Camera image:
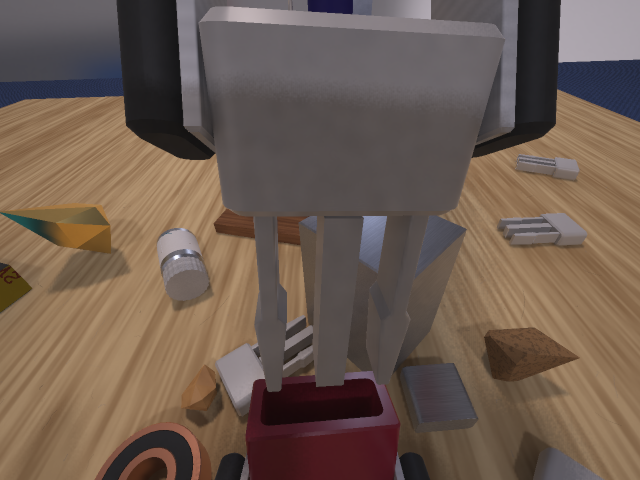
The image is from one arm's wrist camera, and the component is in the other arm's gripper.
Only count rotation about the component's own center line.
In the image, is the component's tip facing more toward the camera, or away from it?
away
